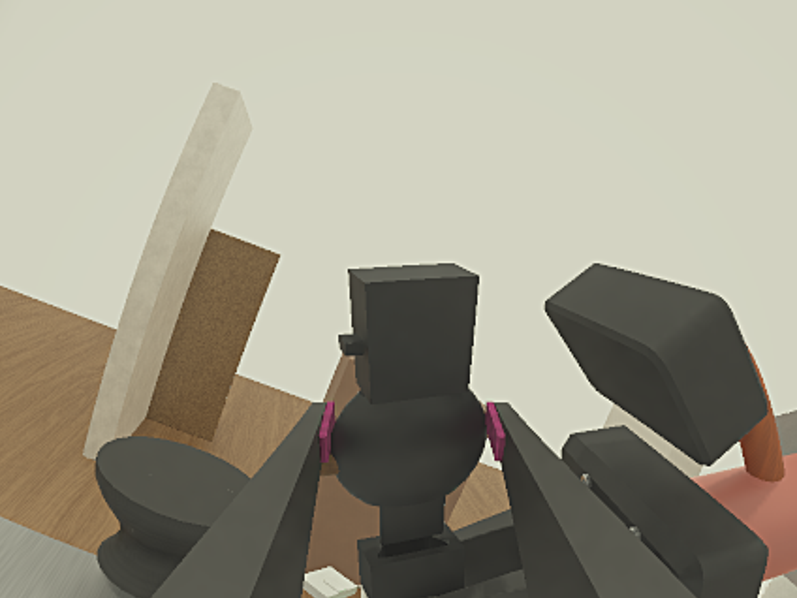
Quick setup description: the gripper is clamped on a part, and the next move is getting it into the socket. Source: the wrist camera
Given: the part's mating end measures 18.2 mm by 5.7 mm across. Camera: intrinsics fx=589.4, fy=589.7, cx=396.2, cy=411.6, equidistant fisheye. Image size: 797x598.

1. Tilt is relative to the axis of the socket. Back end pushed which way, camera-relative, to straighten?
Away from the camera.
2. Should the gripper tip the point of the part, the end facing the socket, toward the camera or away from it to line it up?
Toward the camera
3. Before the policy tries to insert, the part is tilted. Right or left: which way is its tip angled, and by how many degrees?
Left, 2 degrees
